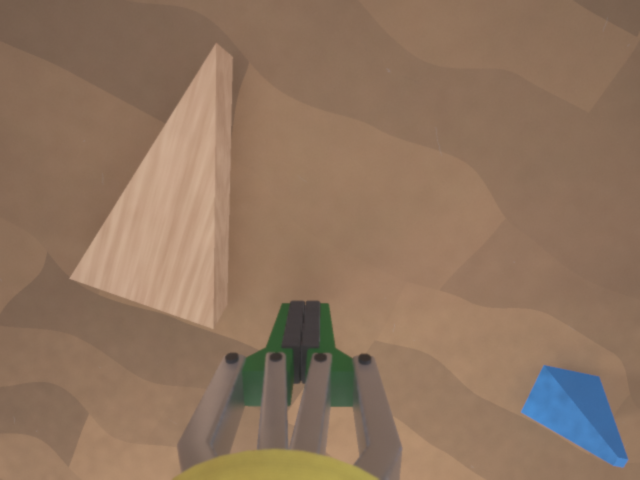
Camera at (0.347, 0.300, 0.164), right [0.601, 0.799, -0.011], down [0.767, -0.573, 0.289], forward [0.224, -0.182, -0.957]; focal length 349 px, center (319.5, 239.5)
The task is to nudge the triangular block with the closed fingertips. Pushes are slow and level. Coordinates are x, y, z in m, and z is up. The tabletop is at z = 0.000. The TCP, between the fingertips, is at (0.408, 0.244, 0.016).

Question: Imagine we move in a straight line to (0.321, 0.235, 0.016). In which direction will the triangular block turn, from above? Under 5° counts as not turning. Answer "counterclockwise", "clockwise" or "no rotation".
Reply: counterclockwise

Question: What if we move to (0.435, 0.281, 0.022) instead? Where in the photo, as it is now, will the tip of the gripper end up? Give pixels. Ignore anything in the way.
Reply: (405, 324)

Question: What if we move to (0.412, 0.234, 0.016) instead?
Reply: (294, 333)
